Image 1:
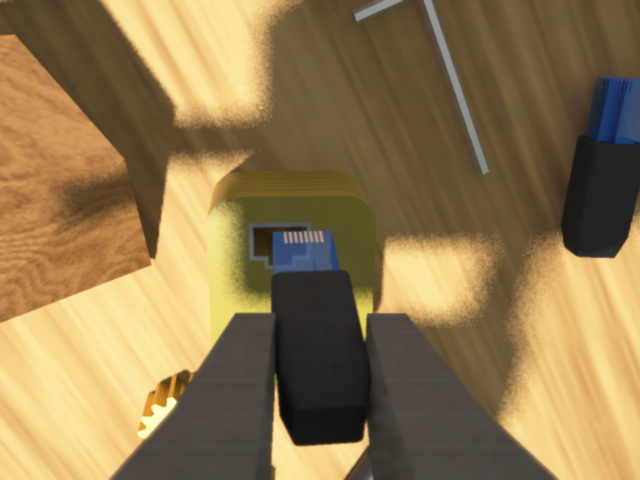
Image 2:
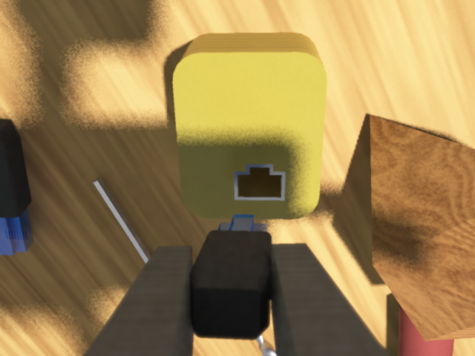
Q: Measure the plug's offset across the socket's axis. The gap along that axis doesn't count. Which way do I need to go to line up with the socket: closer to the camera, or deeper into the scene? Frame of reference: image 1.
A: Deeper into the scene.
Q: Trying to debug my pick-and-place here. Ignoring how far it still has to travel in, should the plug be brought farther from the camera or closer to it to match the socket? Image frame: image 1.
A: Farther
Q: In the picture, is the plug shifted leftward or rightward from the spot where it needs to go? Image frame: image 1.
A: It's shifted rightward.
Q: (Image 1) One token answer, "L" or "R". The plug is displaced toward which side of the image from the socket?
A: R
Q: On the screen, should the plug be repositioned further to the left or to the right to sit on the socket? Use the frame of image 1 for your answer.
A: It should be repositioned further to the left.
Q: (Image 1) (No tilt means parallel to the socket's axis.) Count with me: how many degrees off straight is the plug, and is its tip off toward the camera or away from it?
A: 17.3 degrees, toward the camera.
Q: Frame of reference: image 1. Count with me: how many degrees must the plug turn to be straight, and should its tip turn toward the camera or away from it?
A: 17.3 degrees, away from the camera.
